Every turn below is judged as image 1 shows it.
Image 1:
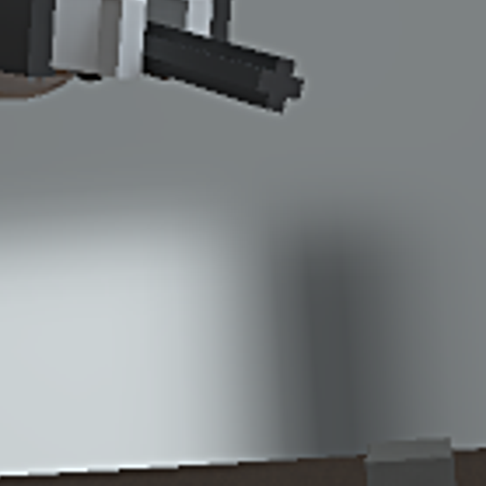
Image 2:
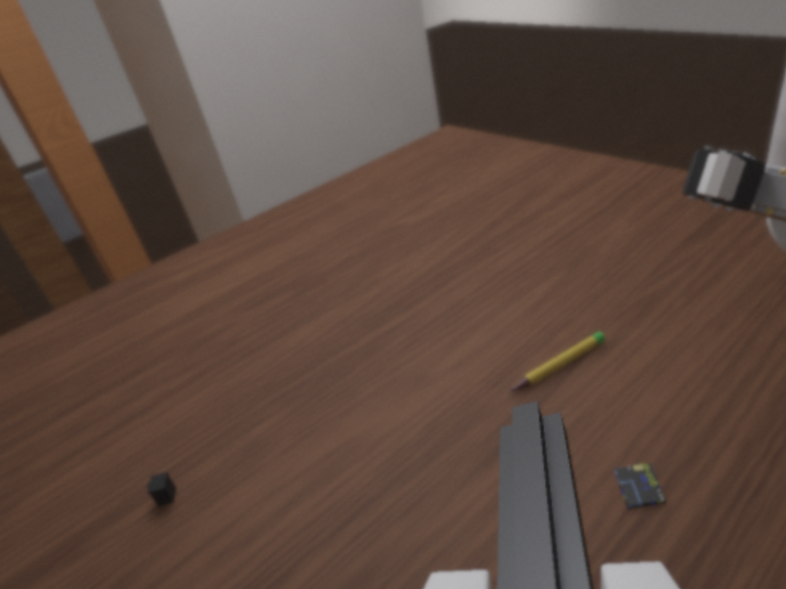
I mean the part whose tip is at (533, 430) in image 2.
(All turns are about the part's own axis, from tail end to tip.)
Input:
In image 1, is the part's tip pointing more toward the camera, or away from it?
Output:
Toward

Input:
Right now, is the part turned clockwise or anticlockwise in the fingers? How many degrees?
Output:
Clockwise, 12°

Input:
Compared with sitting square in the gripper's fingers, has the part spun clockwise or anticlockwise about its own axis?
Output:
Clockwise
